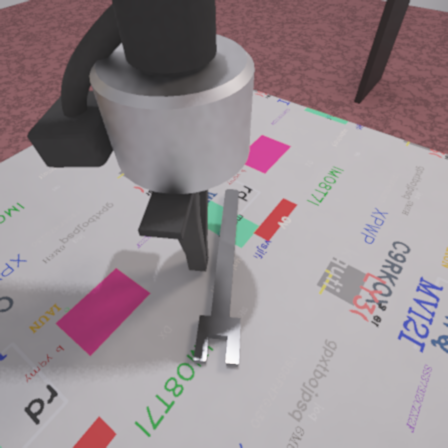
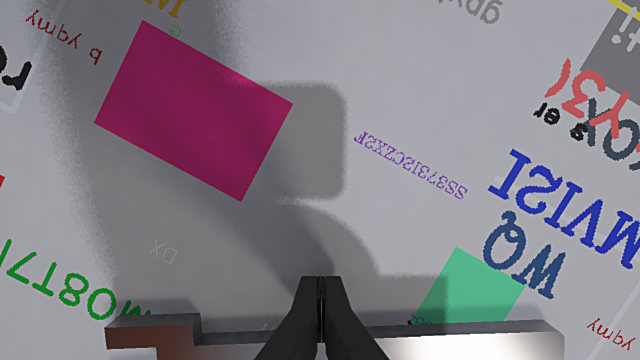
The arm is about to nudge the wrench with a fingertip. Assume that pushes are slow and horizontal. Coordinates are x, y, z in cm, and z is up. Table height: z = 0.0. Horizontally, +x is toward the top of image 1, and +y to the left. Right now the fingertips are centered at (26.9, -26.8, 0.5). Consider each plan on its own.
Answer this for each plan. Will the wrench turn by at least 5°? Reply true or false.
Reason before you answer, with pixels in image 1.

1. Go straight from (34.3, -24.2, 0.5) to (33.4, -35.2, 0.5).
Center of mass: (224, 268)
Path: (178, 207) to (279, 212)
Looking along the push, its line passes 7.5 cm left of the center of mass.
Pushing on the left turns it clockwise.
Answer: true

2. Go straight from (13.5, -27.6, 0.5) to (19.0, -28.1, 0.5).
Center of mass: (224, 268)
Path: (201, 428) to (210, 347)
Looking along the push, its line passes 0.6 cm left of the center of mass.
The fingertip meets that side 31° from head-on, so it slides along it, and the force ends up near the center of mass.
Answer: false
